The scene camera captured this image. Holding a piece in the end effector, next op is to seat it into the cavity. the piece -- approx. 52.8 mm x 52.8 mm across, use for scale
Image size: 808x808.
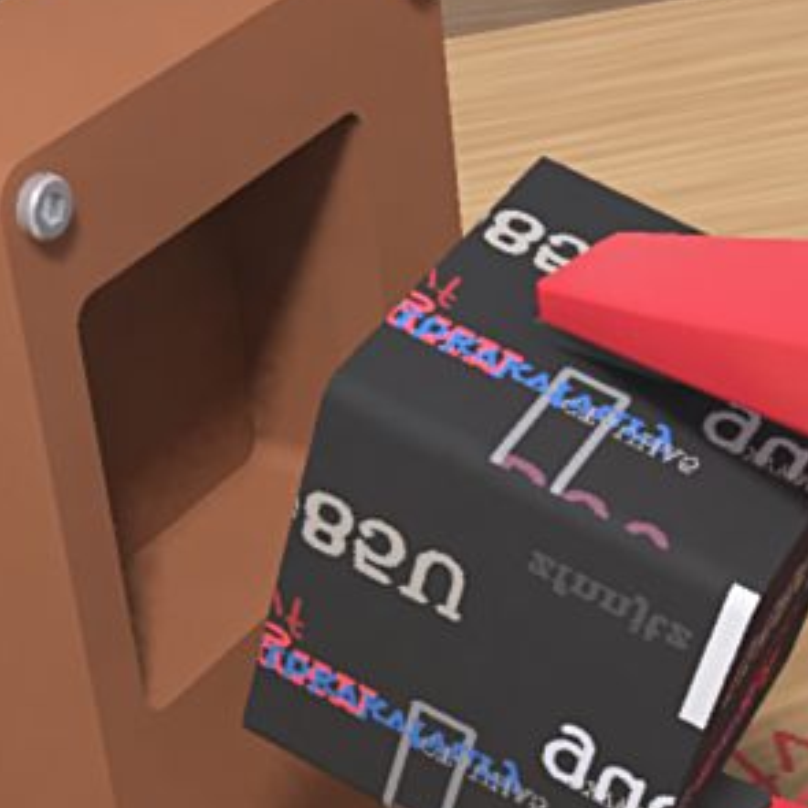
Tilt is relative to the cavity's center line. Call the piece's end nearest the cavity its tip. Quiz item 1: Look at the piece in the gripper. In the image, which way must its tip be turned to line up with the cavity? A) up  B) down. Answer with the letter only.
B

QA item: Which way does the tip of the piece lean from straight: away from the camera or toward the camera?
The tip leans 16.9° toward the camera.

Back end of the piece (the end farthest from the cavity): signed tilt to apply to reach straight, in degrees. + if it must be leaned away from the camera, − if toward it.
-16.9°

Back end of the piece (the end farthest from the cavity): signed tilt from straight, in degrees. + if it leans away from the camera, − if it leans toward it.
16.9°
